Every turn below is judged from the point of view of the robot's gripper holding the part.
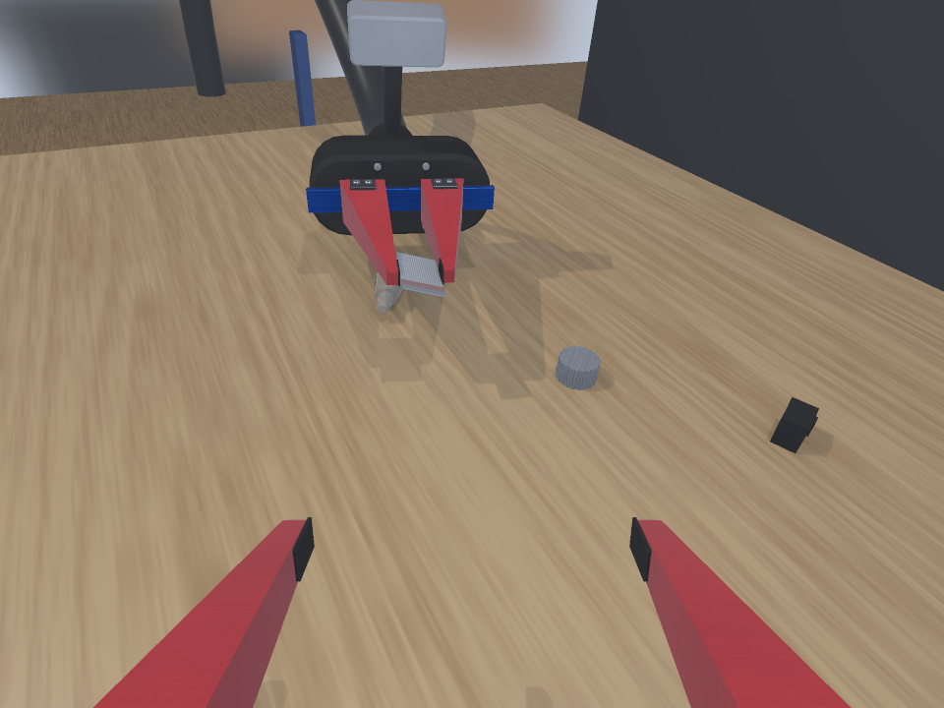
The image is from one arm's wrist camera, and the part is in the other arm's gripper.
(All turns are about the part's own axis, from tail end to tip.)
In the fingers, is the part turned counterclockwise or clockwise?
counterclockwise
